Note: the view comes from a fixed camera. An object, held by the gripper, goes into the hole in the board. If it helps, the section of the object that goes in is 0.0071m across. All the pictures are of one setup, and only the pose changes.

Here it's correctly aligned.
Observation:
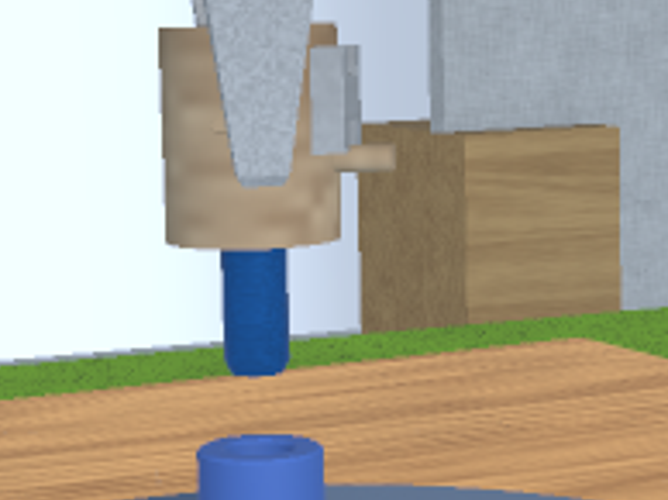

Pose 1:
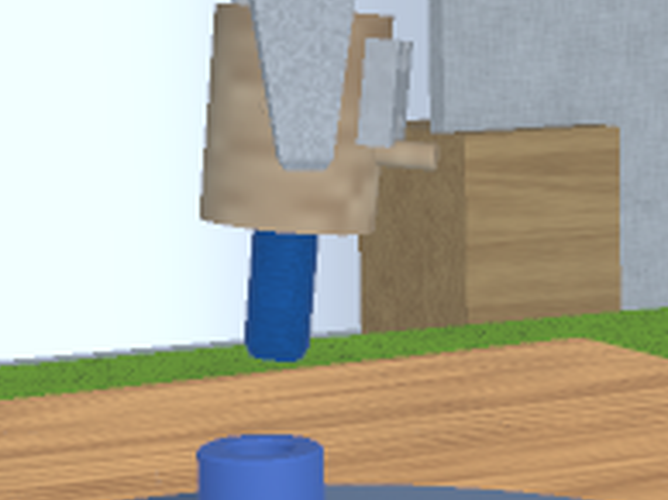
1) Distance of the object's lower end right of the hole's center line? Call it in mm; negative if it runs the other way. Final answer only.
2
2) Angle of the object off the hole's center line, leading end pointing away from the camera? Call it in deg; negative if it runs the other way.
-1
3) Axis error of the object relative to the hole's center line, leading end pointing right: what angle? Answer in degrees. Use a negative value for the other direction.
-6
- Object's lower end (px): [275, 356]
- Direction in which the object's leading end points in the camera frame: [-0.07, 0.99, 0.14]

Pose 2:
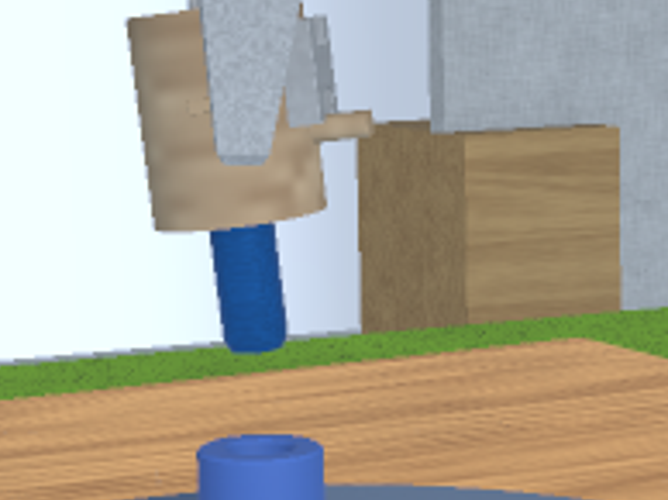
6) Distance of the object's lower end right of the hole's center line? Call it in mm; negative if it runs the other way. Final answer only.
0
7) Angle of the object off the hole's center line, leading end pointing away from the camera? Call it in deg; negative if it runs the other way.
0
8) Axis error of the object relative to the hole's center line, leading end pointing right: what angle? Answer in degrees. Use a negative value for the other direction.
6
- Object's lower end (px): [257, 348]
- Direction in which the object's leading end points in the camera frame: [0.13, 0.98, 0.14]

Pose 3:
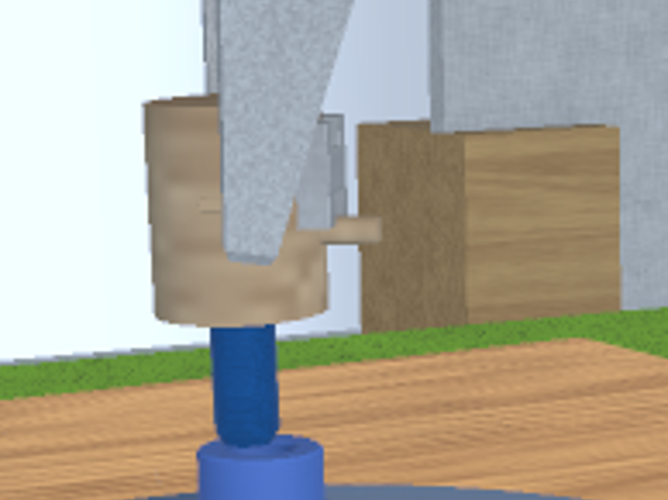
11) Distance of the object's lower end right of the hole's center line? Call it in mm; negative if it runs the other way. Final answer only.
-1
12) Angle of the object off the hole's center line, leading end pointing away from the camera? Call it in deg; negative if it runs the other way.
2
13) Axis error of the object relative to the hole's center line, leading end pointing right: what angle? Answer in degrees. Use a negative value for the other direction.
1
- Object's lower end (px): [248, 441]
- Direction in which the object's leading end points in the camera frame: [0.06, 0.98, 0.17]

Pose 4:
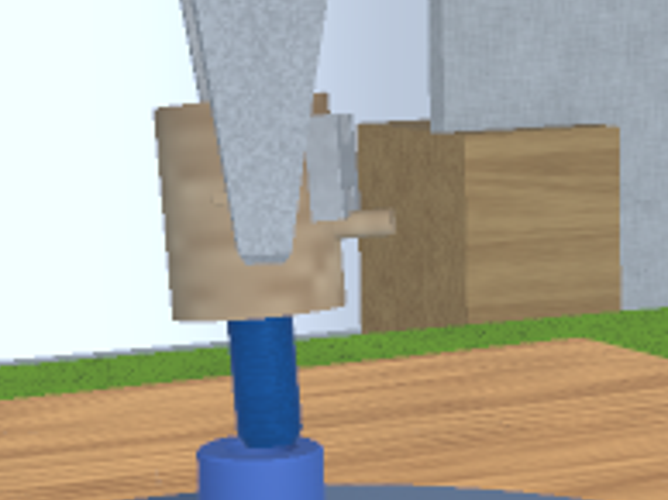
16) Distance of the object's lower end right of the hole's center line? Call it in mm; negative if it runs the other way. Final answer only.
1
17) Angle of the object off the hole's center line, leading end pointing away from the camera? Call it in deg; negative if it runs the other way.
-4
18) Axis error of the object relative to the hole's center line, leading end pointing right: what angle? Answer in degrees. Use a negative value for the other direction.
3
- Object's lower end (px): [270, 443]
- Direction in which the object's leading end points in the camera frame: [0.09, 0.99, 0.07]

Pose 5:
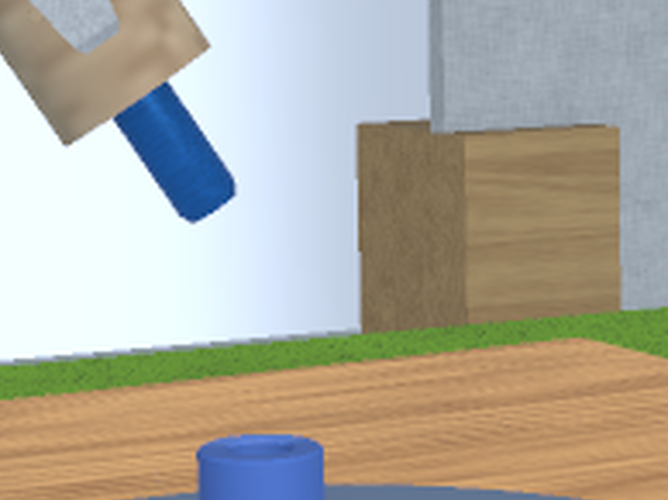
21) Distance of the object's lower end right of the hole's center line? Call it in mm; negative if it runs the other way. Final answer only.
-4
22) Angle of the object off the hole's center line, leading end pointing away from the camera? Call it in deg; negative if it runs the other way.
2
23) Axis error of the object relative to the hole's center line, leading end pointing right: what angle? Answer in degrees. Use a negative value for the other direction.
32
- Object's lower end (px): [214, 208]
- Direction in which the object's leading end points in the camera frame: [0.56, 0.82, 0.13]

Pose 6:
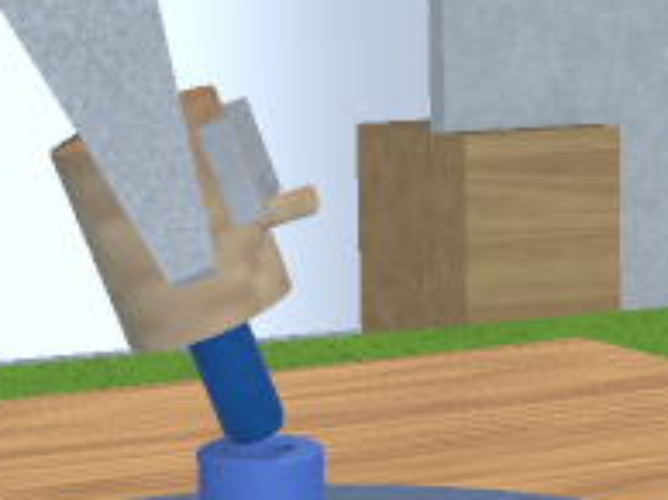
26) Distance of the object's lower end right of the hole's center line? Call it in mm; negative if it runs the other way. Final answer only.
0
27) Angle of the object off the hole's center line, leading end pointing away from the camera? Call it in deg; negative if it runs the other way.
6
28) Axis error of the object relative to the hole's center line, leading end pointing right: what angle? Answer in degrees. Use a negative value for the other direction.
19
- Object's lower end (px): [258, 433]
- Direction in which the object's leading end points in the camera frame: [0.37, 0.90, 0.22]
